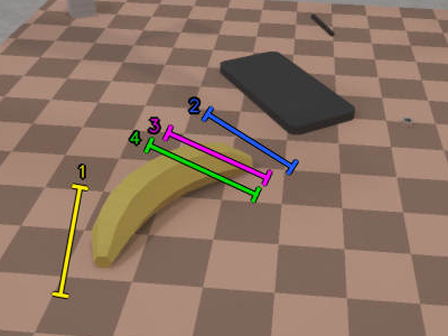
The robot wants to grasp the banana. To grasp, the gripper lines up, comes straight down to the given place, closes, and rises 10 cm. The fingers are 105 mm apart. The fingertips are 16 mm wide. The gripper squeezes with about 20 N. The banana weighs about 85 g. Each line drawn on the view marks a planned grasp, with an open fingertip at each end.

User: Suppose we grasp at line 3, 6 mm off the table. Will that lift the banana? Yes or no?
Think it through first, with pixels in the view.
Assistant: Open fingertips: (168, 132) and (267, 177)
Way in: clear.
The fingers overlap it by 18 mm from their tips.
Width at the pads: 28 mm
Once gripped, the pads press on it about 10° from head-on.
Weight: about 85 g
Center of mass: (164, 186), 64 mm horizontally from the middle of where it's gripped
The pads can hold that.
Answer: Yes
